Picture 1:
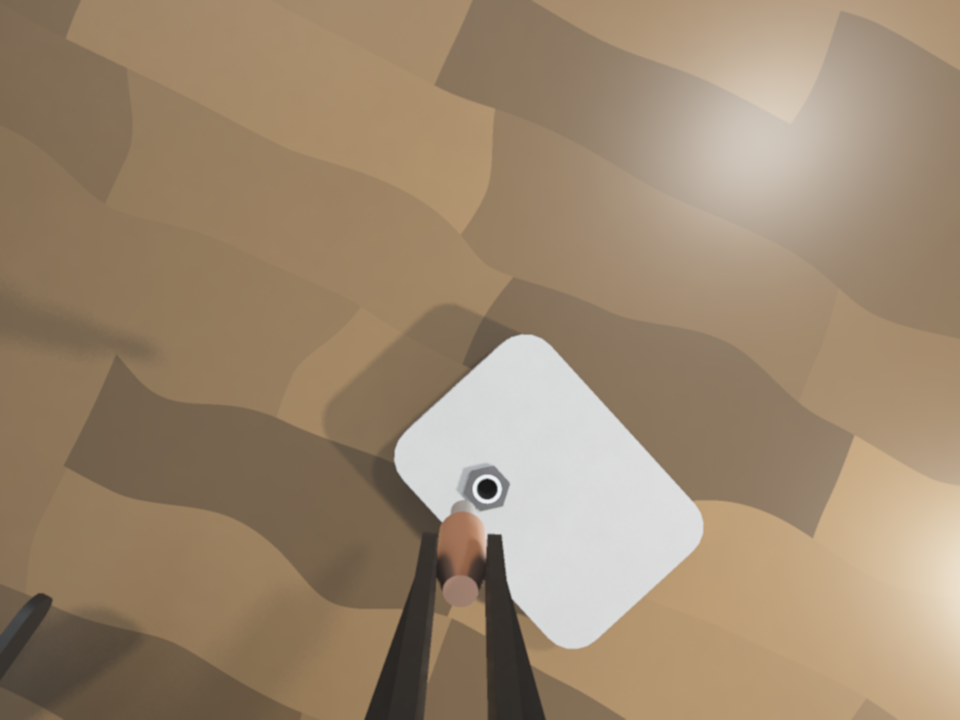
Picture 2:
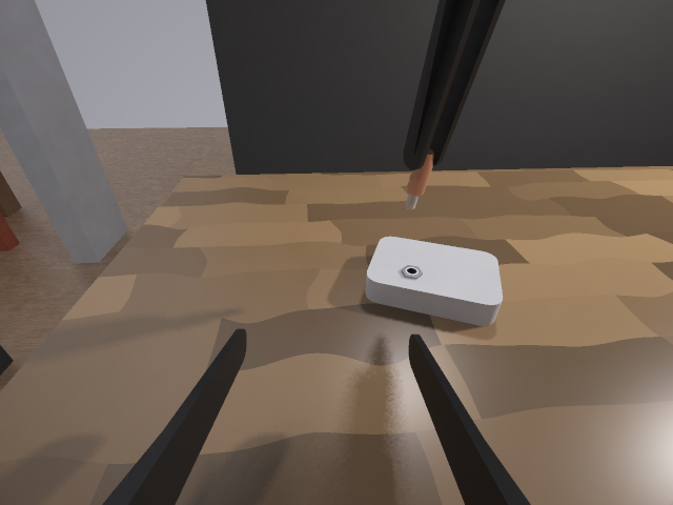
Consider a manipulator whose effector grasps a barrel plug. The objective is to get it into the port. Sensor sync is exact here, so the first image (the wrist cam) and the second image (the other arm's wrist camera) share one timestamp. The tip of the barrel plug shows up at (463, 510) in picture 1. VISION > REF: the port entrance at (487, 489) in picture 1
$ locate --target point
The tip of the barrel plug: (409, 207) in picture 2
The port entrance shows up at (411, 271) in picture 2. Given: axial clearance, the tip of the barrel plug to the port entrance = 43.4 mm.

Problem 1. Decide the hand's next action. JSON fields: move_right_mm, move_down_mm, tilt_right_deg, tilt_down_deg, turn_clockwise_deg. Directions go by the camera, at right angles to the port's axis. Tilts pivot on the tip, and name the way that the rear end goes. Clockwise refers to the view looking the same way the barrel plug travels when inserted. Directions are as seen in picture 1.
{"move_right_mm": 6.2, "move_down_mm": 3.5, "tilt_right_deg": 0, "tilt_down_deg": -12, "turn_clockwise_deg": 0}
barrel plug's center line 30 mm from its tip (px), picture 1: (460, 581)
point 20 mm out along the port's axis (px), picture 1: (489, 503)
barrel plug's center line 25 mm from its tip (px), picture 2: (422, 167)
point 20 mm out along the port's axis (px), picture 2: (416, 243)
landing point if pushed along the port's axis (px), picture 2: (400, 271)
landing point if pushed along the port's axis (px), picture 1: (464, 476)
